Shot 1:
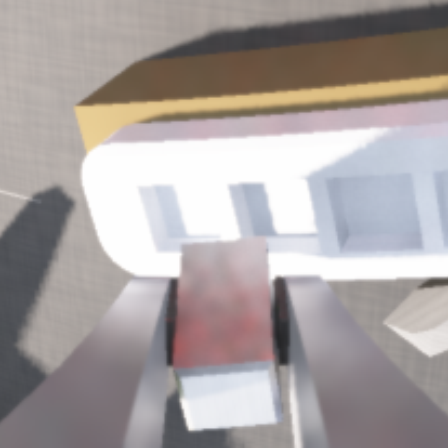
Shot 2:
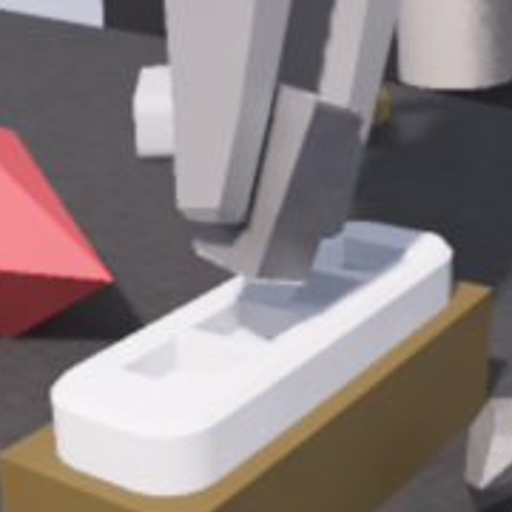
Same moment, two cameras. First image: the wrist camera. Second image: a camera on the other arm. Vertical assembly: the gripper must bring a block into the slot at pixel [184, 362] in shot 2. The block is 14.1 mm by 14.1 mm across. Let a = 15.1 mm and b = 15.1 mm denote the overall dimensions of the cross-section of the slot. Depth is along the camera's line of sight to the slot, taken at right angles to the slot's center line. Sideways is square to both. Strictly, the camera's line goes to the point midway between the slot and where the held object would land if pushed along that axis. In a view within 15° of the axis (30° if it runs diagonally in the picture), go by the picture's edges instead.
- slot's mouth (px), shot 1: (180, 219)
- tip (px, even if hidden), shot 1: (228, 267)
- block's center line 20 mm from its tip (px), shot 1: (229, 350)
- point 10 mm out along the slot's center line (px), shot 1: (157, 246)
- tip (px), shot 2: (248, 269)
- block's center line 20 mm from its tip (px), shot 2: (287, 155)
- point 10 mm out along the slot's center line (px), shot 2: (182, 305)
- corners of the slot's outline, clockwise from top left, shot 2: (119, 368), (176, 335), (250, 355), (194, 391)
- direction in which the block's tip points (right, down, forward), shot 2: [-0.31, 0.93, 0.17]
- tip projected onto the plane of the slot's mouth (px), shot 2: (249, 335)
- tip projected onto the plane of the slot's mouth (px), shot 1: (252, 233)
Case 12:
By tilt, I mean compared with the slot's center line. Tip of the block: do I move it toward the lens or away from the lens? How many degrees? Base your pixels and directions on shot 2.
Away from the lens, 10°
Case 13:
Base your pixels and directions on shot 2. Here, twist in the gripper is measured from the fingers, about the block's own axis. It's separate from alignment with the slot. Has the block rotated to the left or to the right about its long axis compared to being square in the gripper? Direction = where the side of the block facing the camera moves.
right
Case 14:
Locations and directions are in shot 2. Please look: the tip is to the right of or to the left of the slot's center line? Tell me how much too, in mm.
right, 10.8 mm
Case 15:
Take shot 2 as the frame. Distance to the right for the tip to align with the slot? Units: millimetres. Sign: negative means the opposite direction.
-10.8
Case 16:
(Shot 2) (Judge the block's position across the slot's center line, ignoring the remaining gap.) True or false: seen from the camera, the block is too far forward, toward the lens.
False
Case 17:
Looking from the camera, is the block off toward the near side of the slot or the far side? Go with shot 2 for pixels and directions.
Far side
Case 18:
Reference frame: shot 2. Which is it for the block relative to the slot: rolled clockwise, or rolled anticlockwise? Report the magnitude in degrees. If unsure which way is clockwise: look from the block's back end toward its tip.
clockwise, 7°
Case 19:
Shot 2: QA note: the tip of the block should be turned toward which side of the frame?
Right
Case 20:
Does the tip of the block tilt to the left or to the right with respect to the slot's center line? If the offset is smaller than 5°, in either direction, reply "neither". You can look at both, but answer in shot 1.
left
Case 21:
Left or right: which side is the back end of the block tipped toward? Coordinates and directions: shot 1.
Right
